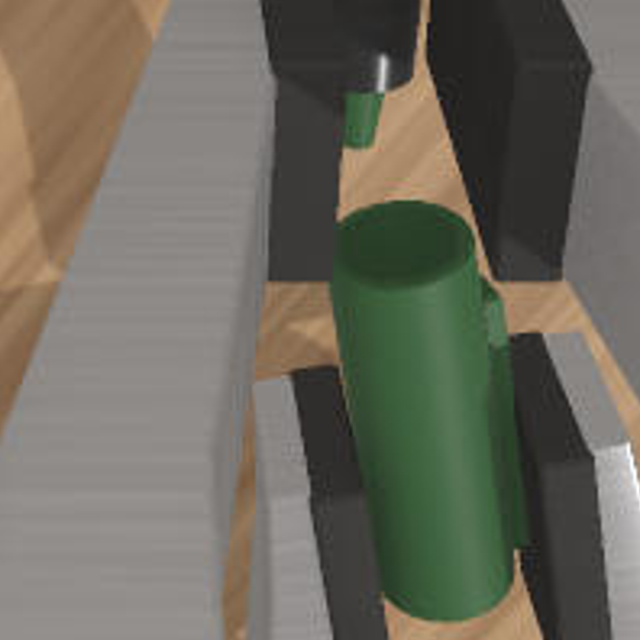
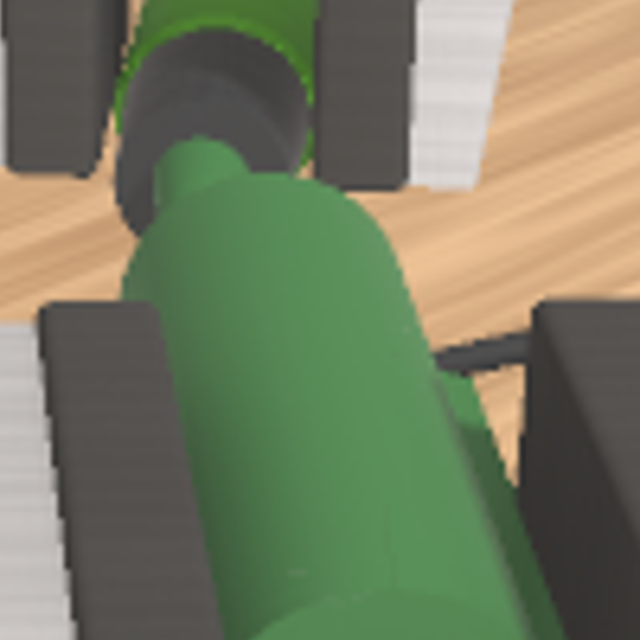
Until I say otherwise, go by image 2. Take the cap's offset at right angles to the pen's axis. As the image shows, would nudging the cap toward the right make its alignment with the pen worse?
Yes
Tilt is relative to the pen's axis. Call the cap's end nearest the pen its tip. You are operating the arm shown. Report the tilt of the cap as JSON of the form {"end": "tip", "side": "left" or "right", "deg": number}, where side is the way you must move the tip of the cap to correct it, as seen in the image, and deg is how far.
{"end": "tip", "side": "right", "deg": 11}
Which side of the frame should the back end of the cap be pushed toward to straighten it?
Left
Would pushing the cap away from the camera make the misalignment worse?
No
